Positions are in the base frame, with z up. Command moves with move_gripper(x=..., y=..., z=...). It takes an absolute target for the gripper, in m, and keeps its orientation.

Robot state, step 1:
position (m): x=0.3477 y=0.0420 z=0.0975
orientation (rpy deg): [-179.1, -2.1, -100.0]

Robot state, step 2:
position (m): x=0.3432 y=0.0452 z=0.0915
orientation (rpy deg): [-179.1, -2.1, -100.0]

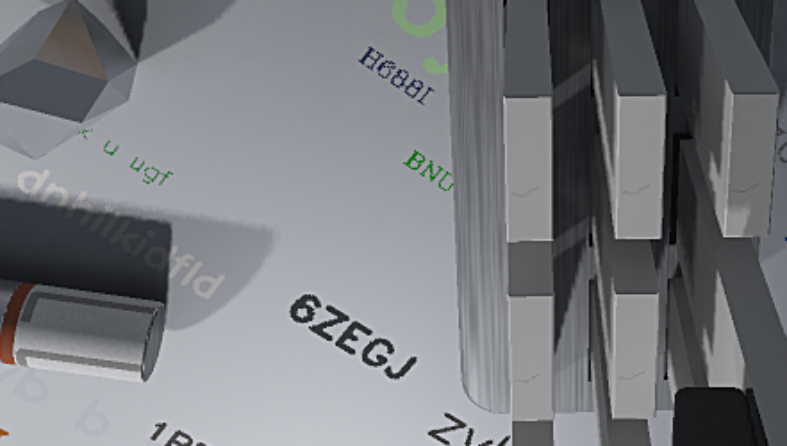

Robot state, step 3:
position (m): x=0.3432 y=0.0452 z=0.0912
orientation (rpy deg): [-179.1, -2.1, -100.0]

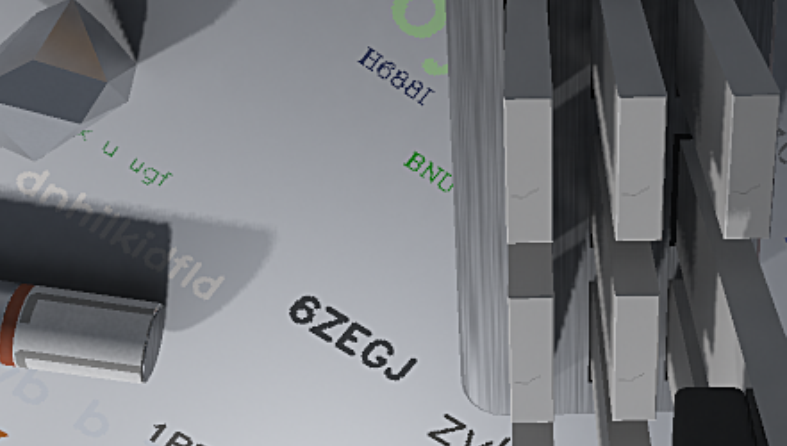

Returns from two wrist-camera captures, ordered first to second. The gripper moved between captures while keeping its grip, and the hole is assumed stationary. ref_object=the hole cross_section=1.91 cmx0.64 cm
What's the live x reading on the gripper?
0.3432

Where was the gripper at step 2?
x=0.3432 y=0.0452 z=0.0915

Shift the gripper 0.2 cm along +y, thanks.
move_gripper(x=0.3432, y=0.0472, z=0.0912)
